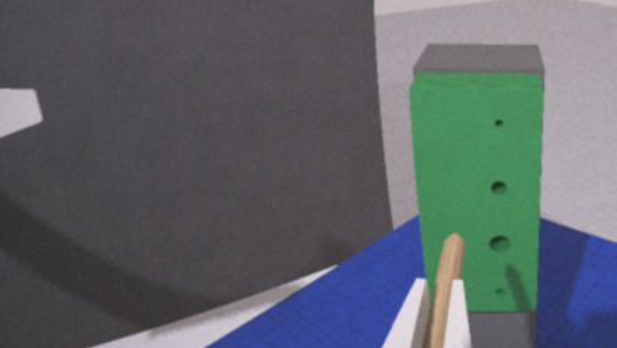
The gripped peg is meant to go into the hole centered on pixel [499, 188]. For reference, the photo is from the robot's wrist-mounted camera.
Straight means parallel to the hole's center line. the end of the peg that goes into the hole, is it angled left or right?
right

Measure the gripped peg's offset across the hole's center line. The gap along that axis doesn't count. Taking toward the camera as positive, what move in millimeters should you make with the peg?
-12.0 mm

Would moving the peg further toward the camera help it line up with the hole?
No

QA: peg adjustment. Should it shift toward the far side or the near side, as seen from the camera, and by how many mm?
Far side, 12.0 mm

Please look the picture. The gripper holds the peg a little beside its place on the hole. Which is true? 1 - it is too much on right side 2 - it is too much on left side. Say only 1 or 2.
2
